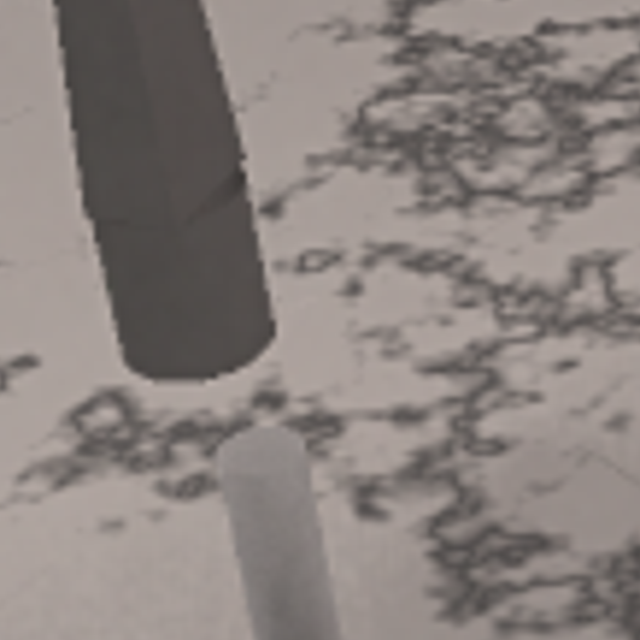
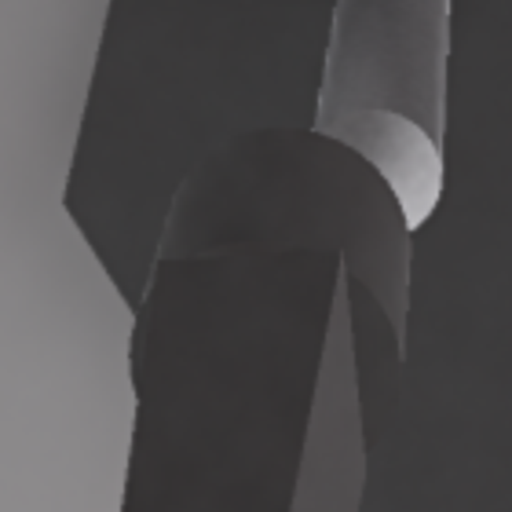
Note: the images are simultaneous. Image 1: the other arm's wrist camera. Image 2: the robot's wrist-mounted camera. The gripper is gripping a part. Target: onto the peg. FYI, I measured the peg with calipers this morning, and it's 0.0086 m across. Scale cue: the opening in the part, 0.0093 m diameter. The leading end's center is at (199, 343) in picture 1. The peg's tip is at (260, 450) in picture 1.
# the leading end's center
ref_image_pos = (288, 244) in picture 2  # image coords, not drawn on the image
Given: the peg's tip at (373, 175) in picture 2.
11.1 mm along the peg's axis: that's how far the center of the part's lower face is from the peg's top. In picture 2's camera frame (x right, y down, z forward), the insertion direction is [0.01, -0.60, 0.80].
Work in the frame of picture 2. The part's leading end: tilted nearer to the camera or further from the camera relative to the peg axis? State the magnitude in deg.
0 deg

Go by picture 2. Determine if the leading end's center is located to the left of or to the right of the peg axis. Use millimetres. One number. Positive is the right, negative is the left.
-5

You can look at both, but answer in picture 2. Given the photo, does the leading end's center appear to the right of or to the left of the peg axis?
Left
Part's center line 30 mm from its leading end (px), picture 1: (137, 51)
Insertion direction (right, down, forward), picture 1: [0.11, 0.83, 0.54]
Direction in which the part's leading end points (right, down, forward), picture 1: [0.11, 0.83, 0.54]
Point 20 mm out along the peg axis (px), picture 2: (358, 311)
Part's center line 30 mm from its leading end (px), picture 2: (241, 498)
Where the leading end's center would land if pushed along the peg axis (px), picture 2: (301, 174)
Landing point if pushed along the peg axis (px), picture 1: (220, 442)
